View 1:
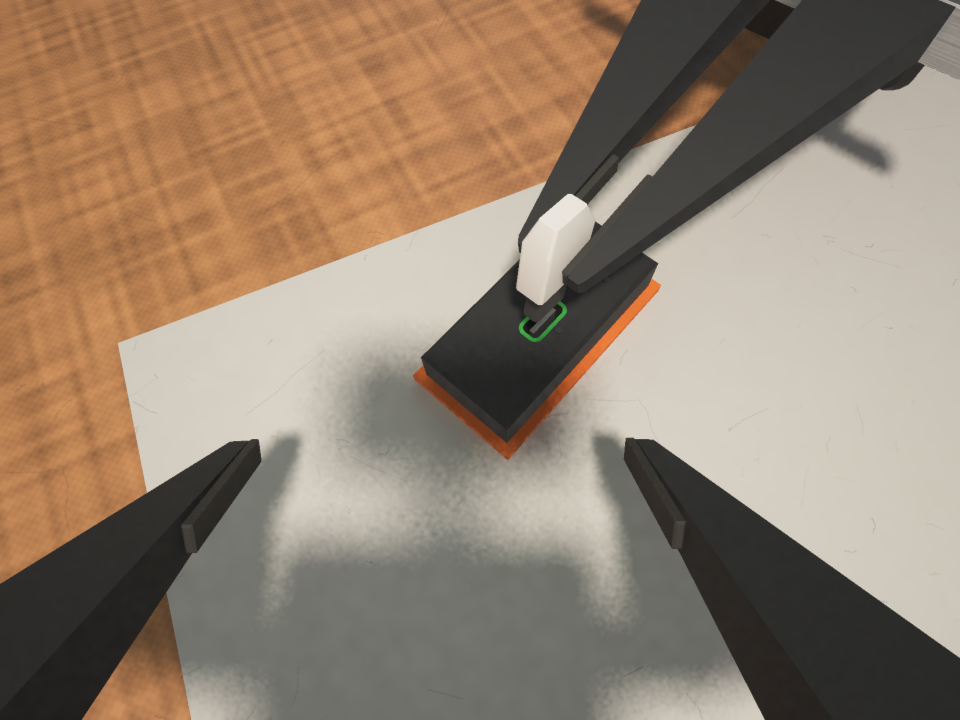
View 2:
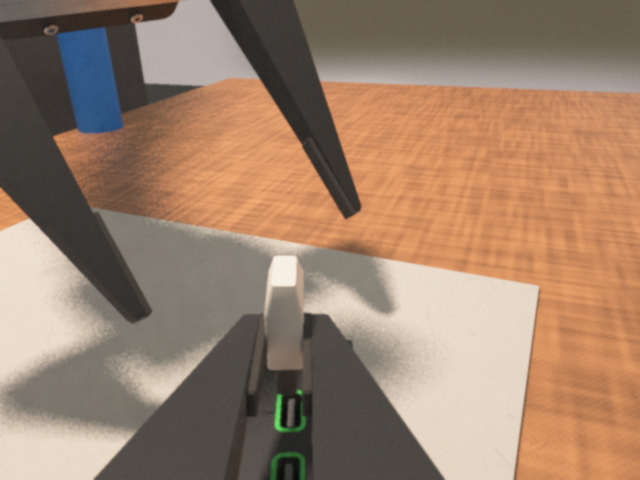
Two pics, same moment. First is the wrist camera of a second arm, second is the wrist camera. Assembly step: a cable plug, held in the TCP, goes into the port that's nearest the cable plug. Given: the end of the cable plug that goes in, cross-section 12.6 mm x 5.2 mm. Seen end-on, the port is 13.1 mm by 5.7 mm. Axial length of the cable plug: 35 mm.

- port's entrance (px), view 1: x=542, y=318
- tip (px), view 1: x=543, y=304
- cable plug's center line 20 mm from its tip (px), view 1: x=554, y=255
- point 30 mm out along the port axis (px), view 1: x=550, y=261
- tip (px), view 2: x=287, y=376
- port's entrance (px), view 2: x=290, y=410
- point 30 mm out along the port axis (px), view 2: x=285, y=316
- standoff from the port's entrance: 10.4 mm
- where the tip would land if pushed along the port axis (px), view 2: x=289, y=407
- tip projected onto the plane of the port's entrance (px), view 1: x=541, y=322
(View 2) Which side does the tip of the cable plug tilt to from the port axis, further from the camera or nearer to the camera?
further
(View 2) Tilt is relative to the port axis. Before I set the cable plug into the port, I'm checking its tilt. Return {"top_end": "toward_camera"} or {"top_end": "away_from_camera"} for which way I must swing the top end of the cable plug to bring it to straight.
{"top_end": "away_from_camera"}
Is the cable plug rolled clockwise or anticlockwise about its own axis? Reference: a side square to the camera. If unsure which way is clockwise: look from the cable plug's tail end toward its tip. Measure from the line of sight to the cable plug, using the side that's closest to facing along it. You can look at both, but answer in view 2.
clockwise
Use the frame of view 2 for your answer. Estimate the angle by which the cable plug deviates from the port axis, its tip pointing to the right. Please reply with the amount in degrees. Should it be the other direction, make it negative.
-1
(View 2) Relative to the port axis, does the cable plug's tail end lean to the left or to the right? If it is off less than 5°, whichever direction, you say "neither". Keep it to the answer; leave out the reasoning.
neither
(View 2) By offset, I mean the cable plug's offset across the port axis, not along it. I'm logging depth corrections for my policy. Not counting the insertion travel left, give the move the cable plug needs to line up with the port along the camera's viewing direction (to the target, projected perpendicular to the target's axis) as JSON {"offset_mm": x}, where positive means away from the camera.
{"offset_mm": -1.1}
